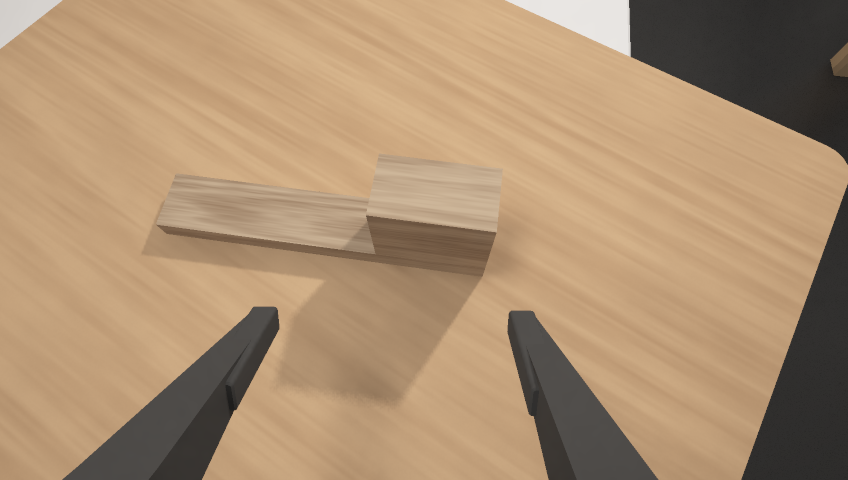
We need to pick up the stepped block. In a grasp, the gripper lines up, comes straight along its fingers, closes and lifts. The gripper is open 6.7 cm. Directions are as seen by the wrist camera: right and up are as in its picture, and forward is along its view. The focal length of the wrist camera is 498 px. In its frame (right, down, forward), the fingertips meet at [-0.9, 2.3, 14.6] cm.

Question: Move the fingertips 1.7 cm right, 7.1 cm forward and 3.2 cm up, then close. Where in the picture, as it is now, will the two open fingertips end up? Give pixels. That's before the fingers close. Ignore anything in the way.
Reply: [366, 219] and [520, 221]

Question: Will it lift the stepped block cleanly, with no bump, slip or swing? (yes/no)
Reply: yes
